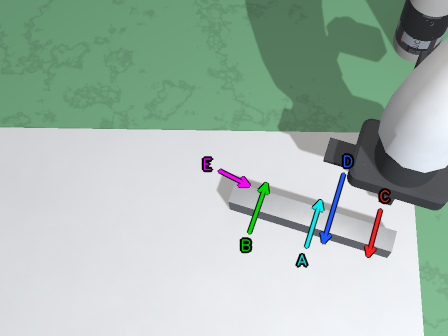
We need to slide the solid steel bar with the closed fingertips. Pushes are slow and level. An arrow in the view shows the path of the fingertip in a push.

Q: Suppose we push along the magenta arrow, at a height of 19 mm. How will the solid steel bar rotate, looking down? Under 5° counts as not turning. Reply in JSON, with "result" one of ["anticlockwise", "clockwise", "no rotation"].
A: {"result": "no rotation"}

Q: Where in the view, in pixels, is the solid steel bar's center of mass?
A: (311, 220)

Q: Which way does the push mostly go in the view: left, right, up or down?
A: right

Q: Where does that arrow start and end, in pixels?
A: From (220, 171) to (248, 185)
